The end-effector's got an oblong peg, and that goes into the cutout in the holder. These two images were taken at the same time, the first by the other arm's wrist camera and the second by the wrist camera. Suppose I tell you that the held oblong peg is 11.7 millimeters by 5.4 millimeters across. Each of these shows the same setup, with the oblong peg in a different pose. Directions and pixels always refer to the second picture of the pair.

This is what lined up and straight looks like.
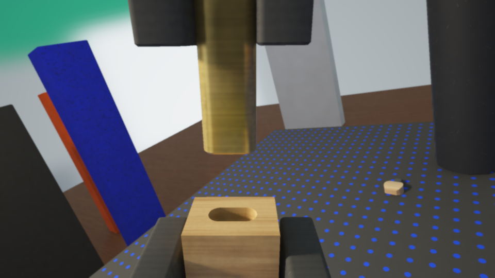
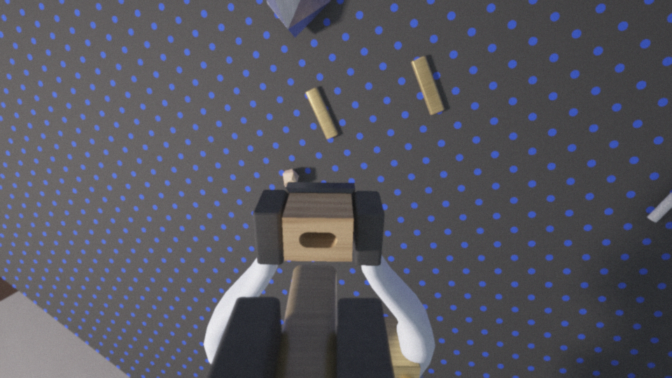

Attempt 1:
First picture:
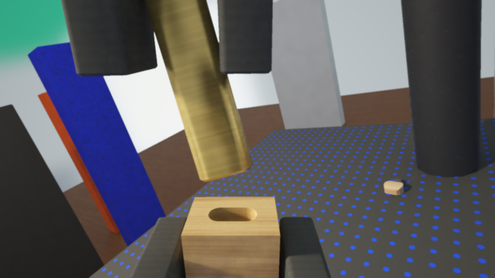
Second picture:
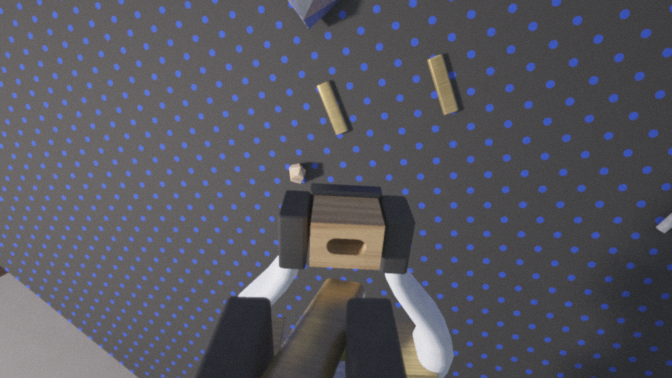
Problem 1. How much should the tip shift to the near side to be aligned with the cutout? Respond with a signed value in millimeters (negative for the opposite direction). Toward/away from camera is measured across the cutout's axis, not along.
4.6

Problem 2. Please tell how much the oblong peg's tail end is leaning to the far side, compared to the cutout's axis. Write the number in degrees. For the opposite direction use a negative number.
-14
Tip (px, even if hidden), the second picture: [344, 288]

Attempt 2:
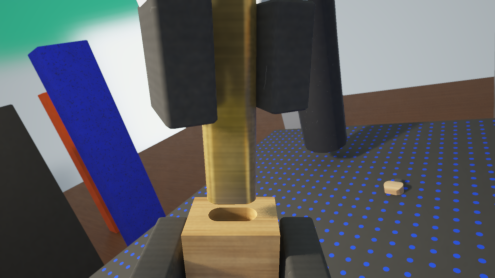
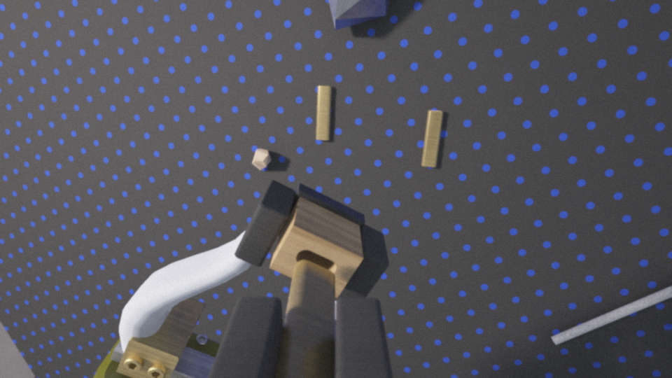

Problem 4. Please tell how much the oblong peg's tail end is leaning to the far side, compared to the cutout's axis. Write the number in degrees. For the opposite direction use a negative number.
0
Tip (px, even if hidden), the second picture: [315, 272]
